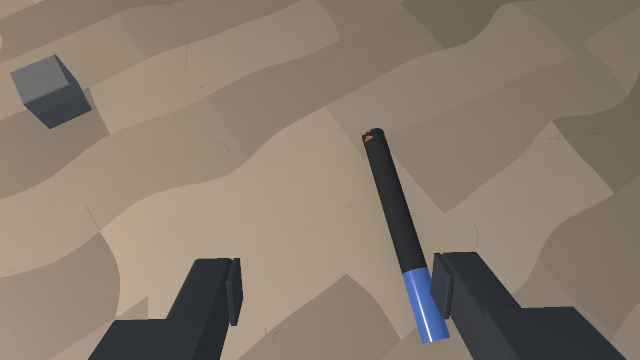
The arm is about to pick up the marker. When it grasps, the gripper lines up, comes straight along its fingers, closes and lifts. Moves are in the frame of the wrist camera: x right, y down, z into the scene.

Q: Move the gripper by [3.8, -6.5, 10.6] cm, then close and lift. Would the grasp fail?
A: Yes.

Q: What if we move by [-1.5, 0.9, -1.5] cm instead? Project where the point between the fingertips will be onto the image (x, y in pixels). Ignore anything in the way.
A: [292, 315]

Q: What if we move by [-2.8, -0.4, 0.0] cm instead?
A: [258, 265]

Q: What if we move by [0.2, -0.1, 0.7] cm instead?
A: [340, 268]

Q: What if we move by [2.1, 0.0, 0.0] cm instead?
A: [398, 275]

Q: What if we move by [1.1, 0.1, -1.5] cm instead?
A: [375, 289]

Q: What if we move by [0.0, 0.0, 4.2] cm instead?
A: [333, 253]

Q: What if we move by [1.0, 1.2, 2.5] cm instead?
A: [358, 290]

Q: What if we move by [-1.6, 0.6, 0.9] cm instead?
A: [293, 285]
